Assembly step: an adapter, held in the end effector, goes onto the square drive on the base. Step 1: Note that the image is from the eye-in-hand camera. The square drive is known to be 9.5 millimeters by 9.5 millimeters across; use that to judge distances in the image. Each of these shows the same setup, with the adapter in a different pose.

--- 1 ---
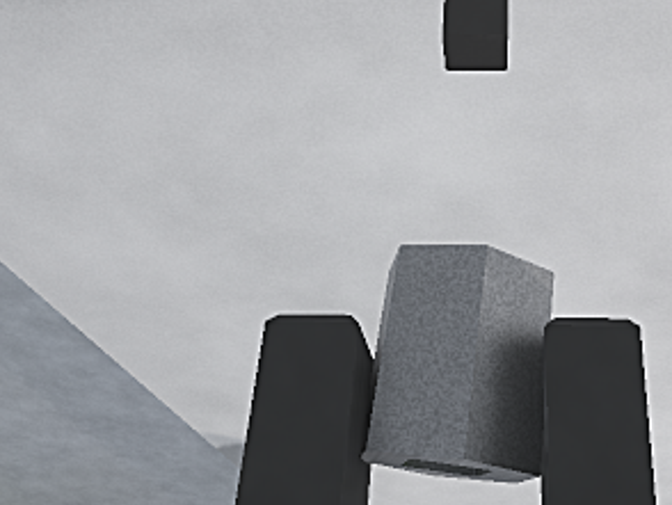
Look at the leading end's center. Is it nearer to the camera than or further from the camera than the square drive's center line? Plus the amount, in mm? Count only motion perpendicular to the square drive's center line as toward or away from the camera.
7.2 mm further

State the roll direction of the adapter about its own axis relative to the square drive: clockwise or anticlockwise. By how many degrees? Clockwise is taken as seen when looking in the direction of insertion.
13.3° clockwise

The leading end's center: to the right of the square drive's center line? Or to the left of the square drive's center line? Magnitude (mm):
0.1 mm left

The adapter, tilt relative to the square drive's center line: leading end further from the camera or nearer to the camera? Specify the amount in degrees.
4.5° nearer

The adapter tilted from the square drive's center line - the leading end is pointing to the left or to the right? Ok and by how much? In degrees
5.2° right

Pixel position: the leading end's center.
[469, 270]

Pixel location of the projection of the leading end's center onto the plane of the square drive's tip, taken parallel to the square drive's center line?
[474, 80]

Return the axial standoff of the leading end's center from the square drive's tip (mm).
30.7

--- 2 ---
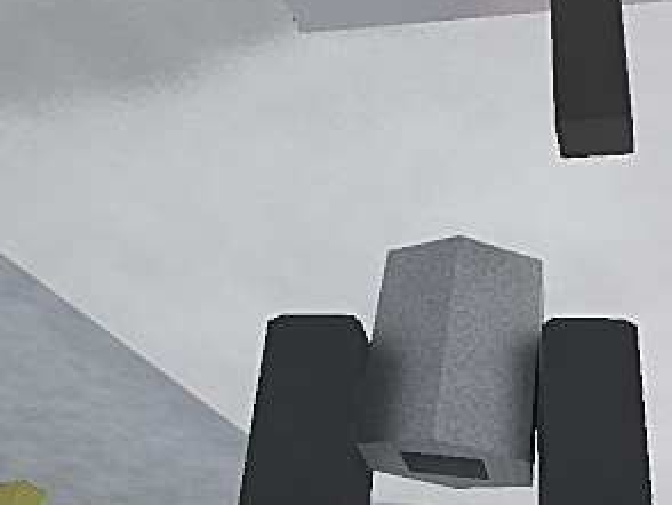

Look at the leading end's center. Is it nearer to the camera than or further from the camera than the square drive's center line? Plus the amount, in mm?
16.7 mm further

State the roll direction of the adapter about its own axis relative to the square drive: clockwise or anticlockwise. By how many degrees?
4.6° clockwise

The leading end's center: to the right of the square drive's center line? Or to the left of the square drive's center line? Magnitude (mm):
16.7 mm left

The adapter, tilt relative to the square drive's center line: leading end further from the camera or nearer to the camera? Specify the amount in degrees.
2.6° further

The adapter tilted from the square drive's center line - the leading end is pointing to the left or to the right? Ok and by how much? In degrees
5.0° right

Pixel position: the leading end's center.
[468, 273]

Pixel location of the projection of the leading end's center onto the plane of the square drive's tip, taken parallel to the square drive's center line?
[470, 198]

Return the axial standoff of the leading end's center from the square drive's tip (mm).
11.1

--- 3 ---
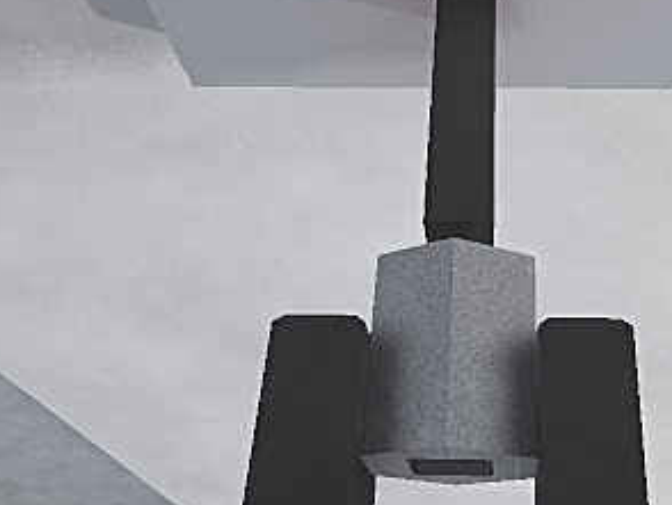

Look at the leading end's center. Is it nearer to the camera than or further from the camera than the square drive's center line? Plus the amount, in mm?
0.0 mm

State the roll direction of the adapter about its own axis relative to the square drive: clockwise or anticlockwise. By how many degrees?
0.0°

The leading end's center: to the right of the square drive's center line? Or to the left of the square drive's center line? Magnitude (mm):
0.0 mm

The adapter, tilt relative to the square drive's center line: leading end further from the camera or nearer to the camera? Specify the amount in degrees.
0.0°

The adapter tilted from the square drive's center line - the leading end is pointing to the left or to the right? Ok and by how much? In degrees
0.0°

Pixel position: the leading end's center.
[458, 271]

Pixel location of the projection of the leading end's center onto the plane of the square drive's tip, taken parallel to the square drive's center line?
[459, 235]

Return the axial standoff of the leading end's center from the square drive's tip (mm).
5.3

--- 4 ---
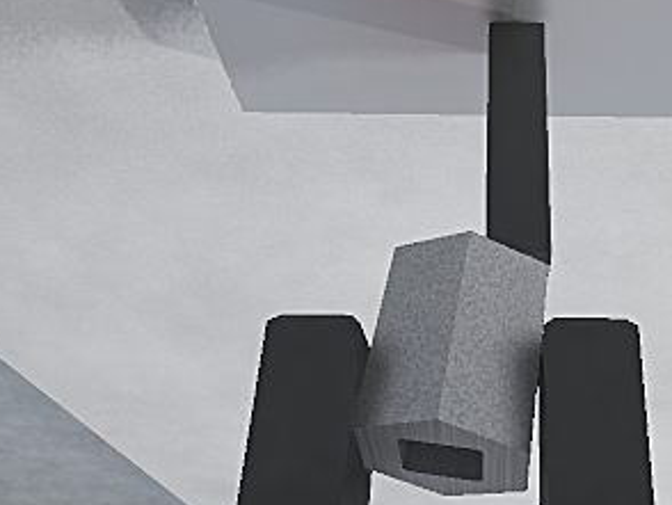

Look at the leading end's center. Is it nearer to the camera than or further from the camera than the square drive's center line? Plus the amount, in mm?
7.4 mm nearer

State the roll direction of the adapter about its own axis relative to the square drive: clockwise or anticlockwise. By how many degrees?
0.8° anticlockwise

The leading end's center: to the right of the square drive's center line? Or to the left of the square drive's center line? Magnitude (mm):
6.4 mm left

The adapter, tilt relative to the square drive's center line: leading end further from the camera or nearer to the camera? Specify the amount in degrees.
9.5° further

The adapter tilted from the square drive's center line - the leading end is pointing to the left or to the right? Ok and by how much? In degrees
6.9° right

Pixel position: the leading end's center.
[472, 277]

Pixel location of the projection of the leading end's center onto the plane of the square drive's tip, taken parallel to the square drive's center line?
[472, 243]

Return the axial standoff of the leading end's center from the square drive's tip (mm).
4.9

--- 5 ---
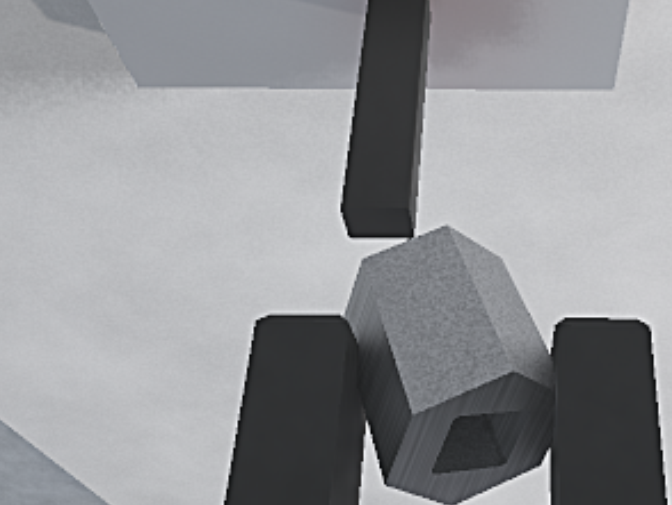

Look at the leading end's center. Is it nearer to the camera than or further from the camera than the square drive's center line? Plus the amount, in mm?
3.1 mm further

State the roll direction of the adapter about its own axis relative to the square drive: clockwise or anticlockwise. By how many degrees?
23.1° clockwise

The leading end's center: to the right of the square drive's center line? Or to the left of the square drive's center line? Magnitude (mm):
6.7 mm right

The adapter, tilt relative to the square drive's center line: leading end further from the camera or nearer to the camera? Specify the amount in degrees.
21.6° further

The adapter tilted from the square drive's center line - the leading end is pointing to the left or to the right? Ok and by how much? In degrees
18.5° left

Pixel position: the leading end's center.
[421, 289]

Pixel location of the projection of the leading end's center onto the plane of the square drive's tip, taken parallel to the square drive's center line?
[425, 237]

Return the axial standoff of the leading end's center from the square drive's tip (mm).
7.8

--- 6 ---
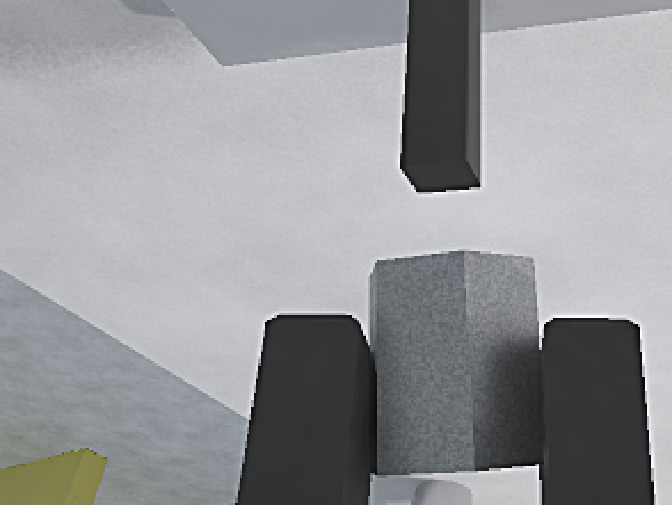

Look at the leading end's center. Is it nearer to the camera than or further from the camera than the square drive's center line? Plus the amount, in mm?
1.7 mm further

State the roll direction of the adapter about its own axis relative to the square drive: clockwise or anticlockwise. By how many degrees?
23.5° clockwise

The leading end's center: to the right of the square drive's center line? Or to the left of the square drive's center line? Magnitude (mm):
1.3 mm right

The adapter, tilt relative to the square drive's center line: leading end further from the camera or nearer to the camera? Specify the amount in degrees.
9.2° nearer

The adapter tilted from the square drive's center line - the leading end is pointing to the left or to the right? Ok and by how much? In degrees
3.9° left

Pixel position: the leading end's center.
[448, 267]

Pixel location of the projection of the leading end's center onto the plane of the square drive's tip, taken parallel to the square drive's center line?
[450, 182]

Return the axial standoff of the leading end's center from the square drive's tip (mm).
12.2

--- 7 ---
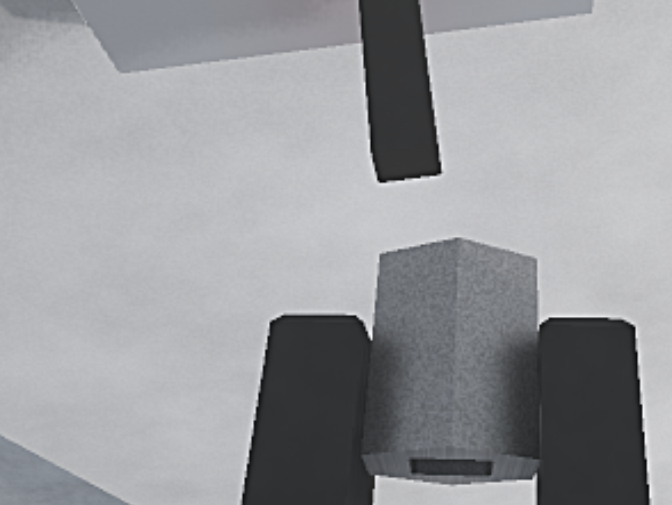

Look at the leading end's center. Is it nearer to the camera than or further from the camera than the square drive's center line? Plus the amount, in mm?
1.6 mm further

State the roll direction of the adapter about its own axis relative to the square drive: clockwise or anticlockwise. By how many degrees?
2.8° clockwise

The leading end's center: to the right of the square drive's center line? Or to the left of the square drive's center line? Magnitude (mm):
5.2 mm right

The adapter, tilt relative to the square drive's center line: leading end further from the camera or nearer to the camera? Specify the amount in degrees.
0.8° further

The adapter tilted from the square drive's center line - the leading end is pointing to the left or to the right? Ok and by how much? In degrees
9.3° right

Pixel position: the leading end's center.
[458, 271]

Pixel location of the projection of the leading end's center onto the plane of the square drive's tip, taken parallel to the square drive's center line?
[443, 164]

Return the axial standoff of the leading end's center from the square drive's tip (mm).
16.3

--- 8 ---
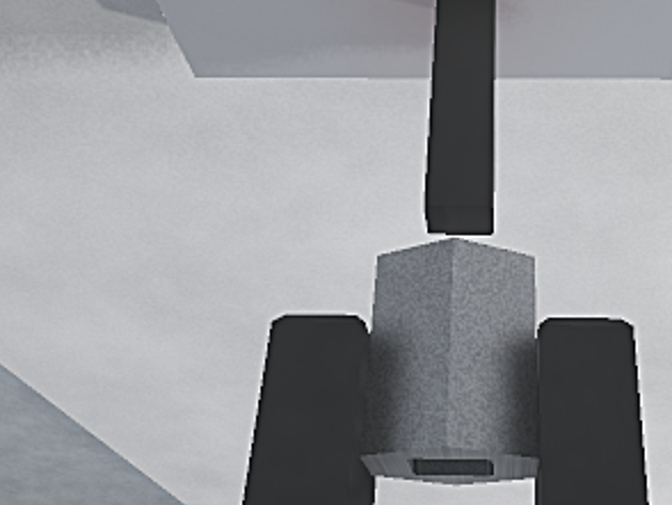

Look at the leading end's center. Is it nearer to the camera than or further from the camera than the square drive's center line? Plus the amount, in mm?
0.0 mm

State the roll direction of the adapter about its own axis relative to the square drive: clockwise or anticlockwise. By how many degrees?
0.0°

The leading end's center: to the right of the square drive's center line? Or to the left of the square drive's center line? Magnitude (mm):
0.0 mm

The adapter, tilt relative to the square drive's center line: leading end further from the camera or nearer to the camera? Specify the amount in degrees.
0.0°

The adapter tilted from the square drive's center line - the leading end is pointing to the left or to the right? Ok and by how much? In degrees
0.2° left

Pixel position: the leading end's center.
[457, 271]

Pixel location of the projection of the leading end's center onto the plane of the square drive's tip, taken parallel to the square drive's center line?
[459, 220]

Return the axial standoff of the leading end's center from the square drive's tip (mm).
7.4
